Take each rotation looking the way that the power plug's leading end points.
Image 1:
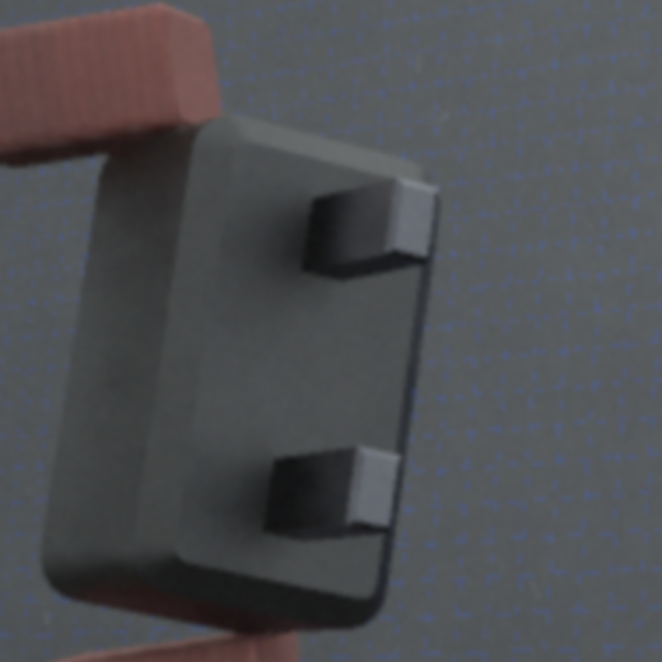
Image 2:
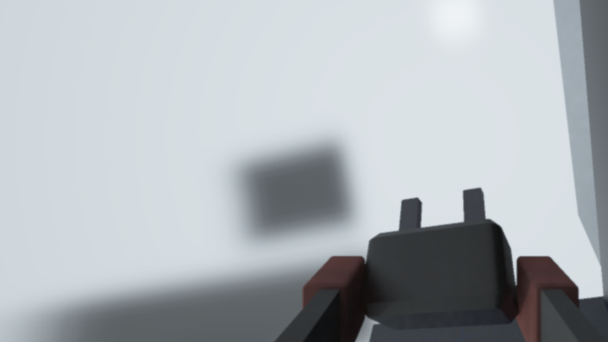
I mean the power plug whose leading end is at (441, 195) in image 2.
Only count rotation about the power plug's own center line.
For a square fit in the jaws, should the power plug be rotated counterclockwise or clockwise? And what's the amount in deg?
clockwise, 18°
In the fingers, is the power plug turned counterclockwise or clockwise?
counterclockwise
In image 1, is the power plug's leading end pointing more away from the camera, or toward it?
toward
